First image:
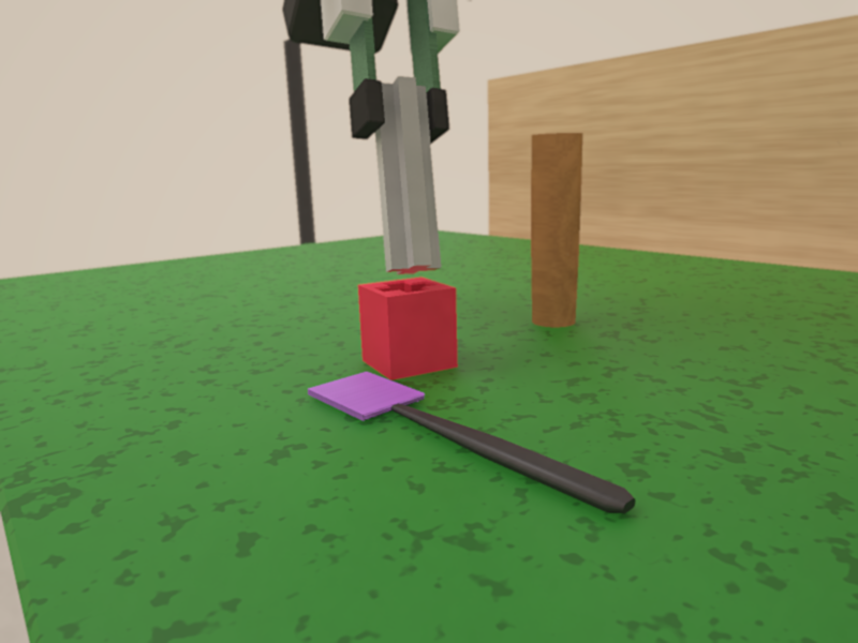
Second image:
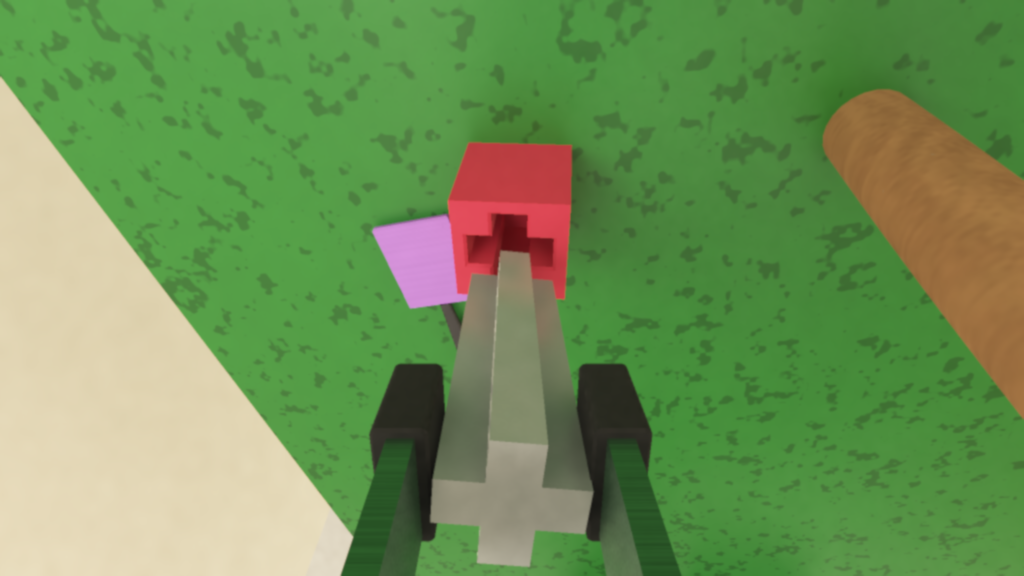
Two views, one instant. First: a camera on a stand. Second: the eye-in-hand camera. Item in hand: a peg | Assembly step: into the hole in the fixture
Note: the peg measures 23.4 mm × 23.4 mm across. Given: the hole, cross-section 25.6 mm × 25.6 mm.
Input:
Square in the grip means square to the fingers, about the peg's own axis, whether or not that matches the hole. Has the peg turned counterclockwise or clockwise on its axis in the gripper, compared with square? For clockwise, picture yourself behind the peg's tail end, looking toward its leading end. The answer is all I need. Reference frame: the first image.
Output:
Clockwise
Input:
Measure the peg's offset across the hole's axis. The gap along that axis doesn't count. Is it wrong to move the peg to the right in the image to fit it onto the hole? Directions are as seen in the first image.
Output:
Yes
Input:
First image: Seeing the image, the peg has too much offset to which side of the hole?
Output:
The right
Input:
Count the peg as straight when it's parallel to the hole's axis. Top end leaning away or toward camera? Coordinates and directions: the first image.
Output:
away
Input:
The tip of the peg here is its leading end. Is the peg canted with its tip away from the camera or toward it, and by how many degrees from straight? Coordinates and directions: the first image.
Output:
Tip toward the camera, 18°
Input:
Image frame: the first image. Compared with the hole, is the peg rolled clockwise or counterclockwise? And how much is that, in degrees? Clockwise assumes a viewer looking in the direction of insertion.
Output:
Clockwise, 6 degrees
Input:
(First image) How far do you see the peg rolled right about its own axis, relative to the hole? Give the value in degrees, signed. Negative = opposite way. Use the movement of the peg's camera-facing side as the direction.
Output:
-6
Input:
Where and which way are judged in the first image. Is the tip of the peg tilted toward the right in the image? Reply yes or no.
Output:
yes
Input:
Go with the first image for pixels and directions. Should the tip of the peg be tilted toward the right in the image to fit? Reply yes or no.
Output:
no
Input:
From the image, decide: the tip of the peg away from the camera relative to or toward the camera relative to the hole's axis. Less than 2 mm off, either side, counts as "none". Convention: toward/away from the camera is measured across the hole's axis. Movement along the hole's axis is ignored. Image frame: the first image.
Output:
Toward
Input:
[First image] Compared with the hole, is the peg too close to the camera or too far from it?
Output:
Too close
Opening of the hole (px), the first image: (405, 286)
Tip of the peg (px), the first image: (413, 269)
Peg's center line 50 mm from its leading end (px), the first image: (404, 161)
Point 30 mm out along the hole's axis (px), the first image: (403, 220)
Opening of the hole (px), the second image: (509, 252)
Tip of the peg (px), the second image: (510, 290)
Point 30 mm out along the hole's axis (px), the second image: (498, 322)
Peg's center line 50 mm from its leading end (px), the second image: (510, 382)
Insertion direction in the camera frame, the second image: [0.09, -0.64, 0.77]
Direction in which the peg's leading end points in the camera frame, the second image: [0.00, -0.38, 0.93]
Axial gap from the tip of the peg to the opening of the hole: 9 mm
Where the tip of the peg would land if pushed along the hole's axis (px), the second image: (513, 272)
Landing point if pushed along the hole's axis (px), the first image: (414, 288)
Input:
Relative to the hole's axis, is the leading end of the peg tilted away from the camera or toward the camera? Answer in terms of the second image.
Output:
Away
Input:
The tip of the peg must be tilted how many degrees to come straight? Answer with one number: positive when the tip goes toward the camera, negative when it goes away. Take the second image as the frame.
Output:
+18°
